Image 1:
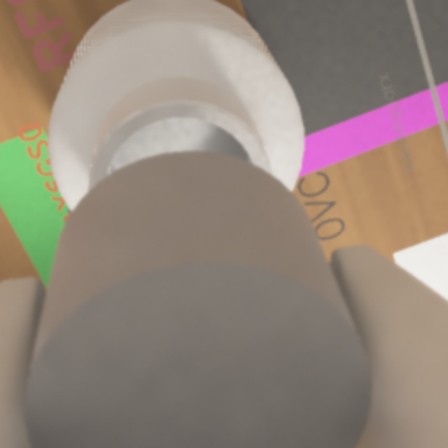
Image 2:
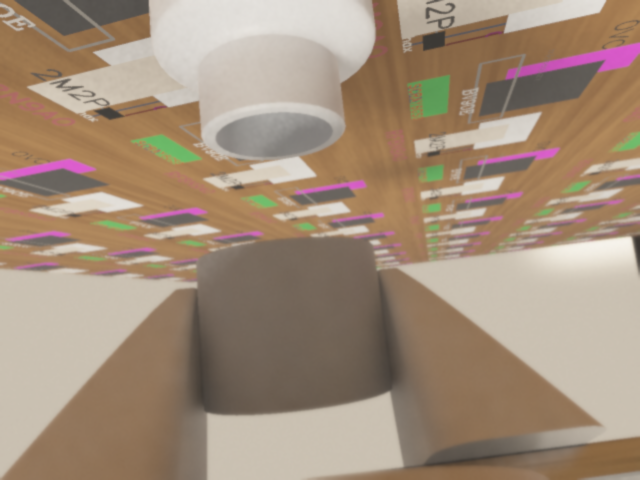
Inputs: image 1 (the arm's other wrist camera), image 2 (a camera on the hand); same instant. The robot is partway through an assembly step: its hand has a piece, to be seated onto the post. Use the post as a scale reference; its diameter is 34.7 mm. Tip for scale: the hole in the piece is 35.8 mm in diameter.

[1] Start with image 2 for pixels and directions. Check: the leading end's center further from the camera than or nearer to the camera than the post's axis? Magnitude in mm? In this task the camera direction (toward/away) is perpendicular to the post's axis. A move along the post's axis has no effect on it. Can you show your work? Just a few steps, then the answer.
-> Image 2: leading end at (286,255), post at (274,137)
Image 1: leading end at (189,272), post at (182,190)
Let g be the gap along the axis, d the offset away from image 2's camera, and s the offset to the right in image 2
s ≈ 0.1 mm
In image 2 it looks 26.9 mm out along the axis: 0.93 g + 0.37 d = 26.9
In image 1 it looks 12.7 mm out along the axis: 0.39 g - 0.92 d = 12.7
Solving: g = 29.4 mm, d = -1.3 mm
Answer: nearer, 1.3 mm
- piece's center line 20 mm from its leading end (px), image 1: (196,352)
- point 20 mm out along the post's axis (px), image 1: (186,237)
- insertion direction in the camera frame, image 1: [-0.10, -0.40, 0.91]
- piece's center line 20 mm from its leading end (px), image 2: (294,343)
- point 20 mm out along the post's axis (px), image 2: (282,217)
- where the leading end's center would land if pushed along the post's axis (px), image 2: (274,135)
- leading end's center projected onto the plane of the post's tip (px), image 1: (182,196)
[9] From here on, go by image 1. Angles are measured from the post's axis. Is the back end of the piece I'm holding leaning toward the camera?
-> No.
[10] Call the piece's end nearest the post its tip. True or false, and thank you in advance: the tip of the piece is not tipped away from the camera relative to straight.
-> True
